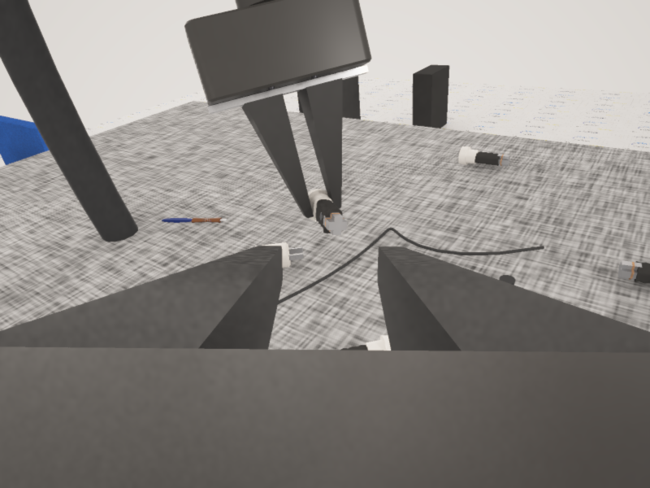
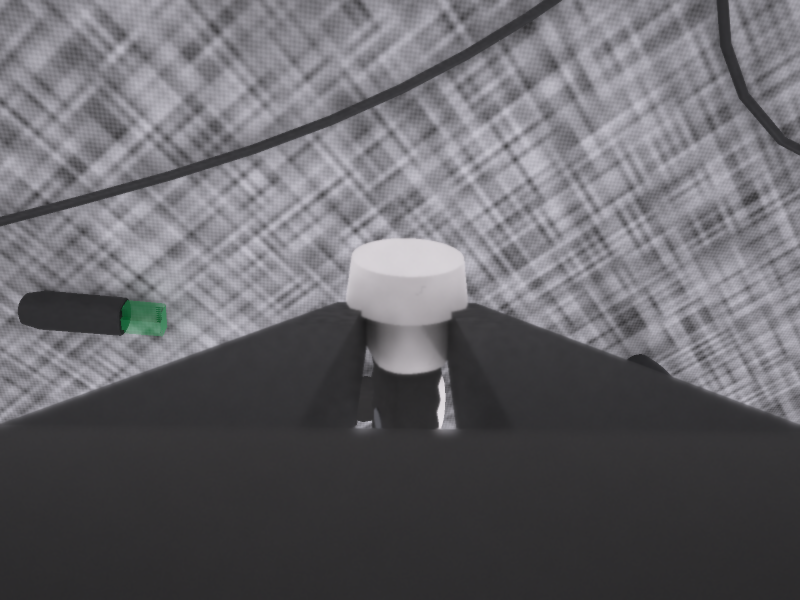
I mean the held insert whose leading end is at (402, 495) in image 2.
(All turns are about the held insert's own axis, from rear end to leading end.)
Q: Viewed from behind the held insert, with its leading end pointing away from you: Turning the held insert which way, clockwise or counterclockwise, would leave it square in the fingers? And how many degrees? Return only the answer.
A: clockwise, 18°
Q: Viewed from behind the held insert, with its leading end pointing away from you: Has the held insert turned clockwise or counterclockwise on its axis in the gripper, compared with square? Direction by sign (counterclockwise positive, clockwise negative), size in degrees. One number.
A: +18
